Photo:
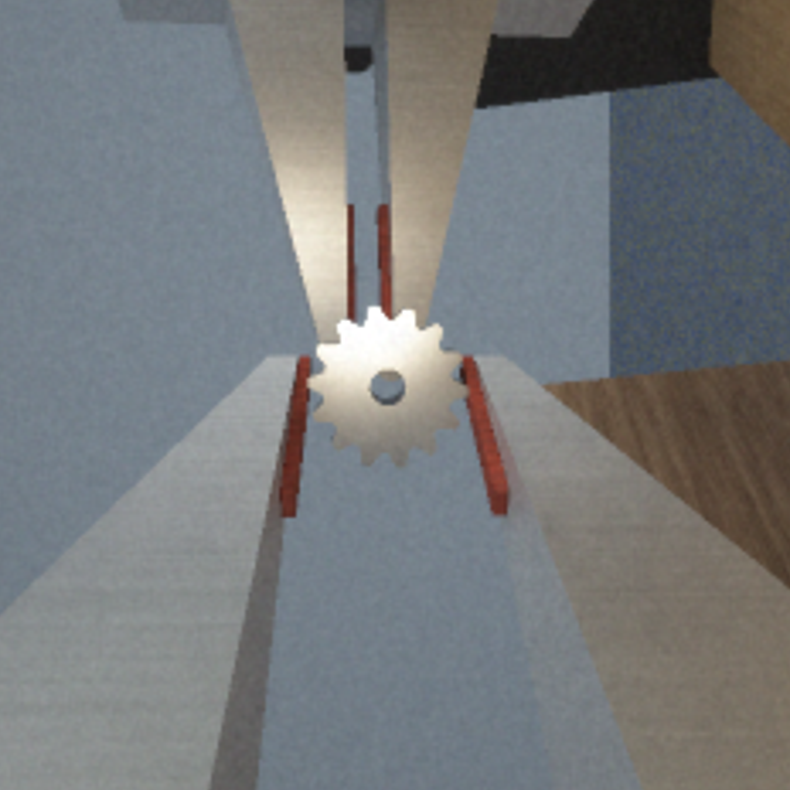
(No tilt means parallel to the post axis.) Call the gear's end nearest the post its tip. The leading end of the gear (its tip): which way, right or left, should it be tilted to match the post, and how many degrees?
Left, 6°

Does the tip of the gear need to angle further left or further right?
Further left

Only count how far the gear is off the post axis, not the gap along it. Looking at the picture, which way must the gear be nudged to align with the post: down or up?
Up

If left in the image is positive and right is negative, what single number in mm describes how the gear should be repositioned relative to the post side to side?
-1.4 mm

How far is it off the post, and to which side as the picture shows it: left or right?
1.4 mm to the left
